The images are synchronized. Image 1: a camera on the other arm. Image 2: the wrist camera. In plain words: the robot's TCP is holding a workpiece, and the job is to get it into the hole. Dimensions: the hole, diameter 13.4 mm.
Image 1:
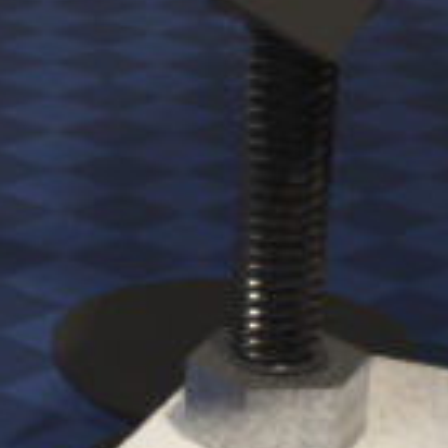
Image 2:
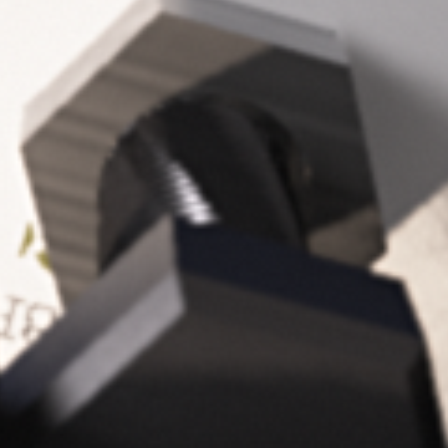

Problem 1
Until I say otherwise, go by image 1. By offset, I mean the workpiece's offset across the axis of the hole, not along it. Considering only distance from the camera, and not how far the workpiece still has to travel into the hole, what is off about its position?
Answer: It is too close to the camera
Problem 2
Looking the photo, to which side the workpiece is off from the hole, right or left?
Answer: Left
